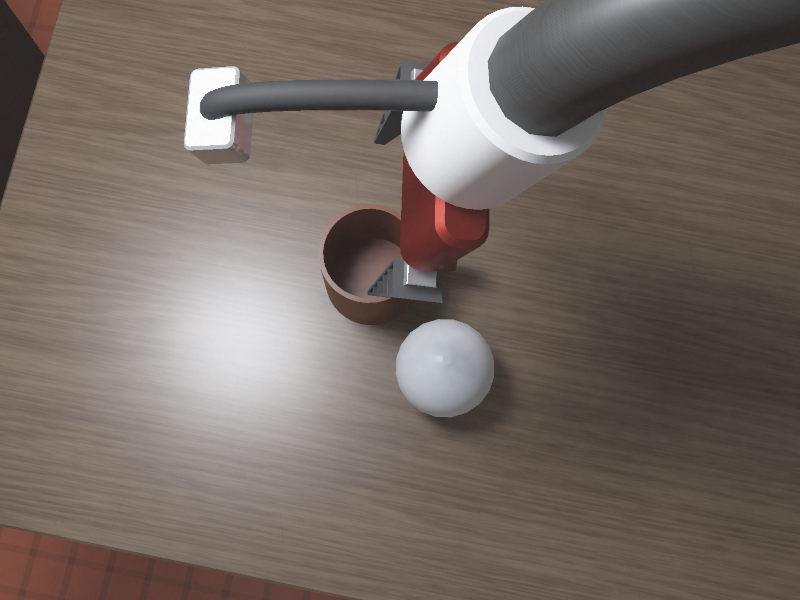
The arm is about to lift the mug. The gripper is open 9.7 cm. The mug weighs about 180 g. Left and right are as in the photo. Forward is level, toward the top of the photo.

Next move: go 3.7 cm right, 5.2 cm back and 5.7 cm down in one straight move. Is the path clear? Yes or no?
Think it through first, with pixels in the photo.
Path of the gripper's tip: (376, 216) to (431, 315)
Height above the table: 16.4 cm to 10.7 cm
Nothing is in the way.
Answer: Yes
